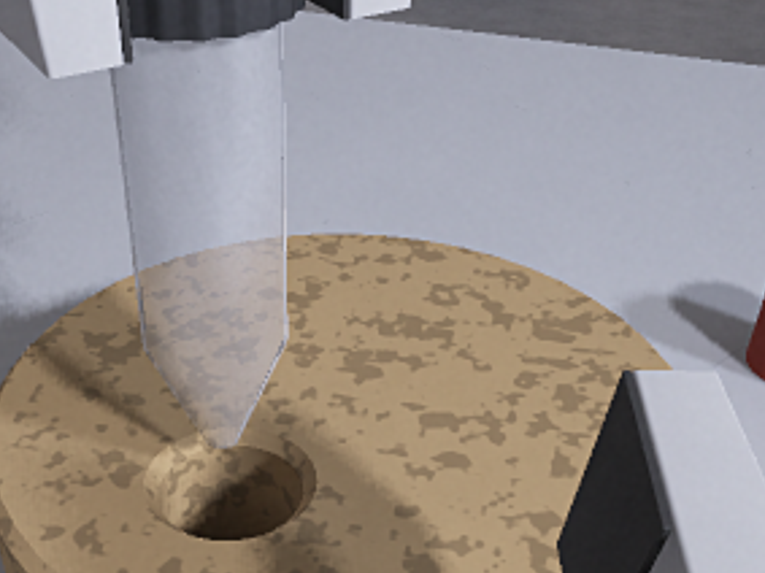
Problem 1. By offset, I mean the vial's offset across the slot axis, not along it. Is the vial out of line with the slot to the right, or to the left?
left

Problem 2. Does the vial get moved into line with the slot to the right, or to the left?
right
